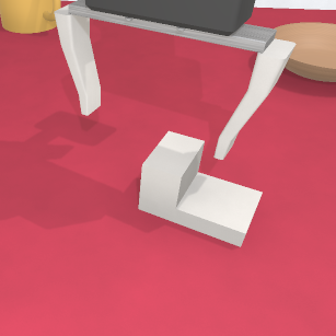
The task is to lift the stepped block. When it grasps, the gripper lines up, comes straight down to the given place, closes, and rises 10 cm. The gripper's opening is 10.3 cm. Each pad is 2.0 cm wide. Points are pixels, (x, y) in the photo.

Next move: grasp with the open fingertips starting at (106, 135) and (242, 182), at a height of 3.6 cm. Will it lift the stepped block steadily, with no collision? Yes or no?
Yes
